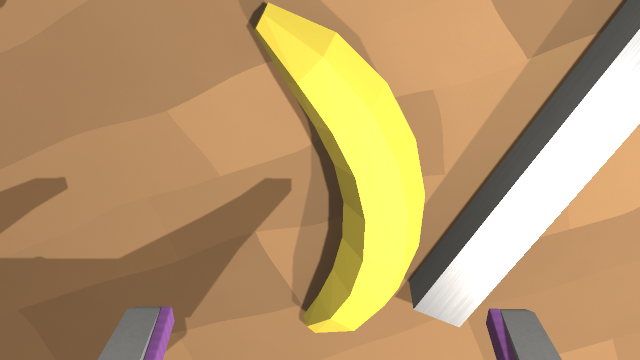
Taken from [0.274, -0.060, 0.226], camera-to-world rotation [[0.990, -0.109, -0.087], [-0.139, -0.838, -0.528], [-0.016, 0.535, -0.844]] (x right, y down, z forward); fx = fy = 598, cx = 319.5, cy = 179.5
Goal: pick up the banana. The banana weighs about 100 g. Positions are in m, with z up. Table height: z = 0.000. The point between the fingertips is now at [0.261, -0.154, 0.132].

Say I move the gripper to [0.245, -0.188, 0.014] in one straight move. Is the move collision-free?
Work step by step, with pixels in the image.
Path of the gripper's tip: [329, 313] to [302, 170]
Height above the table: 0.132 m to 0.014 m
After 0.108 m, a finger hits the banana at [392, 186].
Answer: No
